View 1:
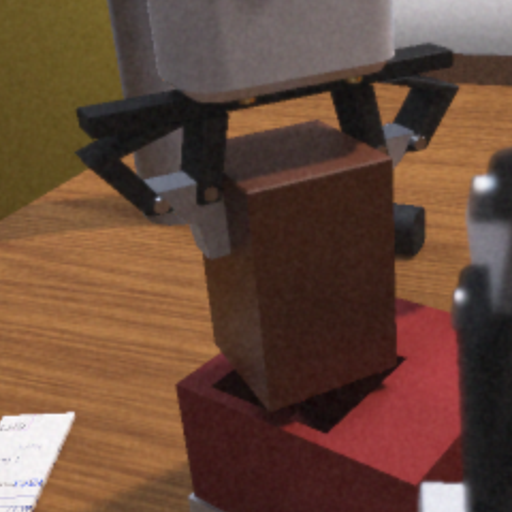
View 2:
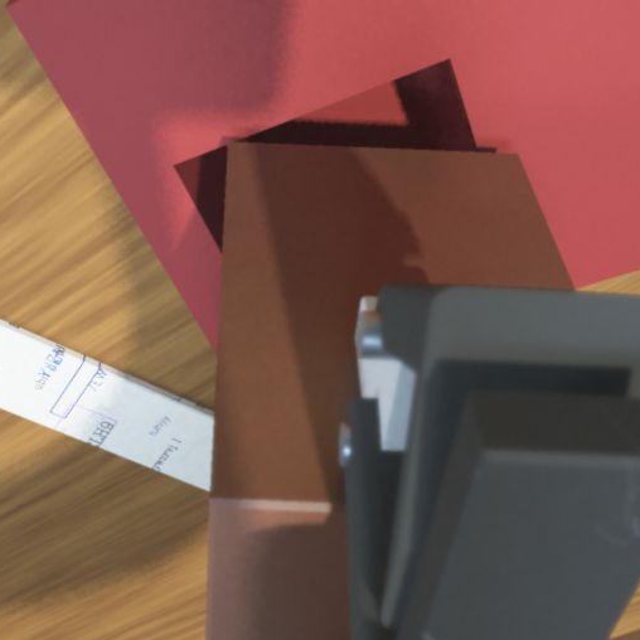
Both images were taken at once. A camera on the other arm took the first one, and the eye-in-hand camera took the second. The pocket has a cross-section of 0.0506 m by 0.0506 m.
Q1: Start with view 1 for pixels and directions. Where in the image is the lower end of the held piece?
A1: [303, 355]
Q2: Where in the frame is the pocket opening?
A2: [310, 372]
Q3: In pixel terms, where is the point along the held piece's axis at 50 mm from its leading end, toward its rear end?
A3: [292, 227]
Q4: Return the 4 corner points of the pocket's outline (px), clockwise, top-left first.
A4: [210, 386], [297, 321], [407, 358], [326, 434]
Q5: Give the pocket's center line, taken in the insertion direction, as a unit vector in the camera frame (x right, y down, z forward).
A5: [0.05, 0.89, 0.45]
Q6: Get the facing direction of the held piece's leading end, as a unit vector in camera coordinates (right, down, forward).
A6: [0.05, 0.89, 0.45]
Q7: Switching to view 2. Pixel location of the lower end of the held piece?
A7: [354, 262]
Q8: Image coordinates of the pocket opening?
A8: [353, 227]
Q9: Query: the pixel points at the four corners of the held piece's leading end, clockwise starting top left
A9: [232, 143], [512, 155], [456, 361], [223, 352]
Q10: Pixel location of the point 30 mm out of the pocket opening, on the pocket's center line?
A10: [366, 331]
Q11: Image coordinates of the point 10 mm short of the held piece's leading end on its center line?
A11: [359, 296]
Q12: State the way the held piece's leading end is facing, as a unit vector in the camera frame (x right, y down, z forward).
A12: [0.03, -0.66, 0.75]
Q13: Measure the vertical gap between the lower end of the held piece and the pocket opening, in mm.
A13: 7.9 mm
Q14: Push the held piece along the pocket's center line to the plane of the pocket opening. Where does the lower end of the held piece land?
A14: [351, 237]
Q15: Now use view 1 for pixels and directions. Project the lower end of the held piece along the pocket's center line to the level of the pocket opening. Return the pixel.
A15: [304, 374]
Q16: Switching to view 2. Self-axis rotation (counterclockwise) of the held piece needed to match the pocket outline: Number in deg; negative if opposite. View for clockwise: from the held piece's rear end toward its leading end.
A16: 26
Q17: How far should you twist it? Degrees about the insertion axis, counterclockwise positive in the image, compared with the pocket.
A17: +26
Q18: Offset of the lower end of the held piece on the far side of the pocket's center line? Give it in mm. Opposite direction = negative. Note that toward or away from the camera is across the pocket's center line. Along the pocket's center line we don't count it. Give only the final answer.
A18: 2.3
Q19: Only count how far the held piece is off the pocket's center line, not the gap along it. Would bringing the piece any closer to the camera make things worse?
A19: No
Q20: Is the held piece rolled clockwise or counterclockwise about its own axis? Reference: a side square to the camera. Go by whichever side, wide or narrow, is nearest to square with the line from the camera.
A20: Clockwise
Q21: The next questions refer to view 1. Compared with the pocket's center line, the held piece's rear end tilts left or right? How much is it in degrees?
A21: 0 deg
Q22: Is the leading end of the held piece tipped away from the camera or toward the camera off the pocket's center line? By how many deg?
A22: 0 deg
